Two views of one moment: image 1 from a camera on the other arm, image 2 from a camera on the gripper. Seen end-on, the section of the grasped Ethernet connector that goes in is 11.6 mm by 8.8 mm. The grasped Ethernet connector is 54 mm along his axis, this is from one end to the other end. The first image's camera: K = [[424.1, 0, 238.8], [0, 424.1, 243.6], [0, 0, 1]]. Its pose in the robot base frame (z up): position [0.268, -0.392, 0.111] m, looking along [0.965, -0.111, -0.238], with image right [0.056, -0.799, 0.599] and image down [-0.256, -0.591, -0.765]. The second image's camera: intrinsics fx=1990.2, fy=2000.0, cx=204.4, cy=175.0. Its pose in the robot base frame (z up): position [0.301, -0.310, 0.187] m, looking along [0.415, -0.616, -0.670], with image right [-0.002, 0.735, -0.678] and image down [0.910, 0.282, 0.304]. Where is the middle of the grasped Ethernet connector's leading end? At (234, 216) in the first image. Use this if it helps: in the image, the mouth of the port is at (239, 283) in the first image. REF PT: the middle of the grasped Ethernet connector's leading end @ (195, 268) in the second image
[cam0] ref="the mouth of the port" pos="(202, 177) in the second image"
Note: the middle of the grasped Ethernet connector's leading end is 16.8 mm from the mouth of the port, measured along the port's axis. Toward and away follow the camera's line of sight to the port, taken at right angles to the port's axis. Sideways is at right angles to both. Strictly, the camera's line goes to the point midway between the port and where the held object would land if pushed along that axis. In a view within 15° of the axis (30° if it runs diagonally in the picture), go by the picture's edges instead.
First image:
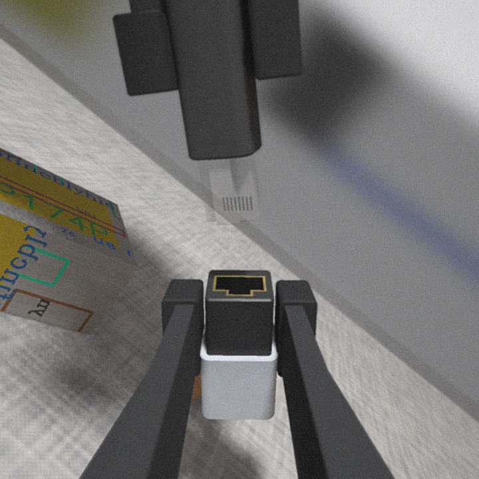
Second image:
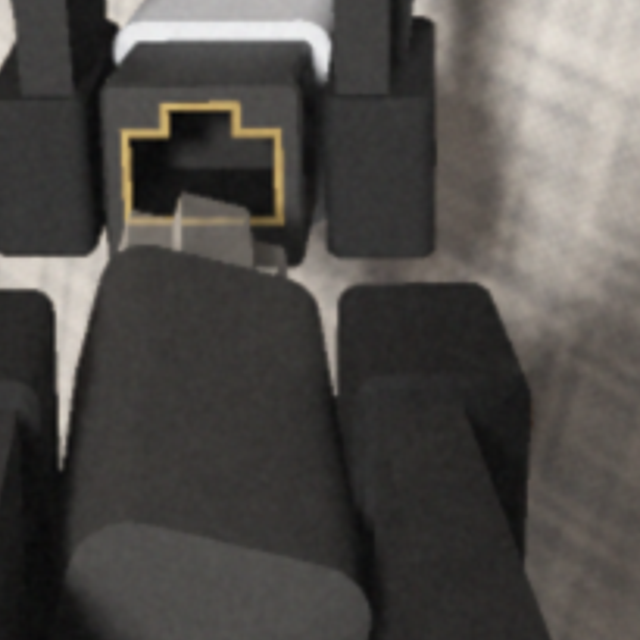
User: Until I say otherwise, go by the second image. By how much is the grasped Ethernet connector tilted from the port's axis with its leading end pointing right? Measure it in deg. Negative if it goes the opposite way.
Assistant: -7

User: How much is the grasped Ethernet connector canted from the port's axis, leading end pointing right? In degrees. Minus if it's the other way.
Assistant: -7

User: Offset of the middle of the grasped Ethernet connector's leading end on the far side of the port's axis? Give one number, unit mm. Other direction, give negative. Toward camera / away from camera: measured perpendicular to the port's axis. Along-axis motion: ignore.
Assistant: 1.4

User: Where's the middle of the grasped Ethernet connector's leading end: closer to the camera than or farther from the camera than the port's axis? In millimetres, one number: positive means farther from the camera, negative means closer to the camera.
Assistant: 1.4

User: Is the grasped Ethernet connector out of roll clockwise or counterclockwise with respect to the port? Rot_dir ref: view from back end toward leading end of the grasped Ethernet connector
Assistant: Clockwise
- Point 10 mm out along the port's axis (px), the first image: (240, 246)
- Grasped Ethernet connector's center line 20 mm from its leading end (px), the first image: (223, 131)
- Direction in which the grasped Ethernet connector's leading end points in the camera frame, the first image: [0.12, 0.92, 0.36]
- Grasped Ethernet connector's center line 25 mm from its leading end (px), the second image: (197, 410)
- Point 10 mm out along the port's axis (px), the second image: (187, 213)
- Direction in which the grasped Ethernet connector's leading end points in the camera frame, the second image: [-0.01, -0.30, 0.95]
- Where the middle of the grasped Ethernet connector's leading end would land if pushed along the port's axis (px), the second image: (220, 202)
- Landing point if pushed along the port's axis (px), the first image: (234, 279)

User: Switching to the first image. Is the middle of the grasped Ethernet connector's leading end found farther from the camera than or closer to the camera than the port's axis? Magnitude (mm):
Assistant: 2.1 mm farther

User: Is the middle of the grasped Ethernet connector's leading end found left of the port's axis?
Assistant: Yes

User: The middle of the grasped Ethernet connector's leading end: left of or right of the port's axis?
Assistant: Left
